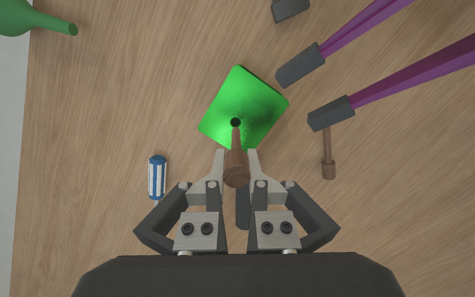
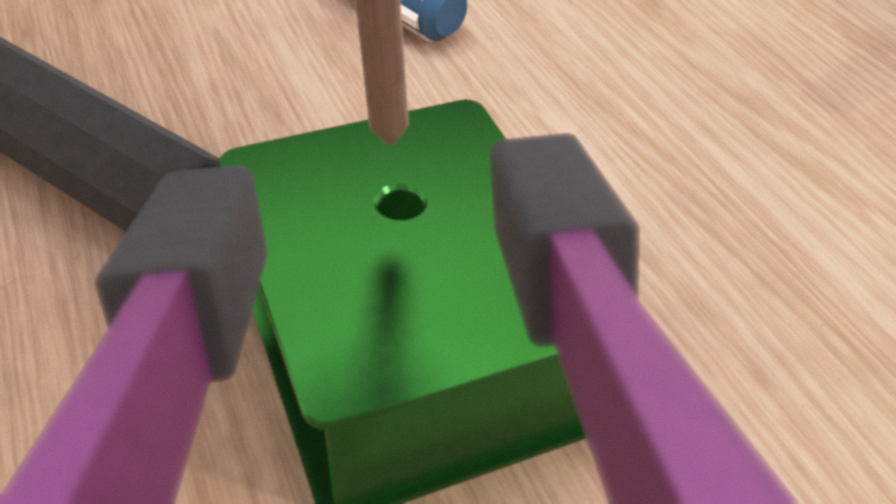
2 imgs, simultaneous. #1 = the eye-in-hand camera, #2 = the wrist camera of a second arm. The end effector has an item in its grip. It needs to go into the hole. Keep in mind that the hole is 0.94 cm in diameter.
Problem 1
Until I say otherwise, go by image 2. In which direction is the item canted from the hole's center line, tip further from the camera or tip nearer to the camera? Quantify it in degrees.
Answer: 4° further
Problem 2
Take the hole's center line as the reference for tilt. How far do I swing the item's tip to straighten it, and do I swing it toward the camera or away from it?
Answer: 4°, toward the camera
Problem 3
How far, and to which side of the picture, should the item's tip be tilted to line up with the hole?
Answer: 3° to the left
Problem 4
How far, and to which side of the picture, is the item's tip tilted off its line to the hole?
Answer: 3° to the right
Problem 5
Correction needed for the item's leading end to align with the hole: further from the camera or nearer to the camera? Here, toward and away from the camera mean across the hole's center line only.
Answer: Further
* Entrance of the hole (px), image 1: (235,122)
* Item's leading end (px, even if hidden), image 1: (235,129)
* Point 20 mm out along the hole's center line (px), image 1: (233,129)
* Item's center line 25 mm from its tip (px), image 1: (236,139)
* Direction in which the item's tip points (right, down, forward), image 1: [-0.01, -0.42, 0.91]
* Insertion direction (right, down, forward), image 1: [0.07, -0.41, 0.91]
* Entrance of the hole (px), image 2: (400,201)
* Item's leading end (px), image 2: (390,141)
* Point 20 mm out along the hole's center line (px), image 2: (400,124)
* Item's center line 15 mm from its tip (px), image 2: (384,78)
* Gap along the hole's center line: 17 mm
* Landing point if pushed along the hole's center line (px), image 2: (391,204)
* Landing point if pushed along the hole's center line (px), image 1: (237,123)
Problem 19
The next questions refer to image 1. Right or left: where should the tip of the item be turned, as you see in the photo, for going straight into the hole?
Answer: right
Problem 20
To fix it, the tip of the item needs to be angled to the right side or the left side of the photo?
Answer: It needs to be angled to the right side.
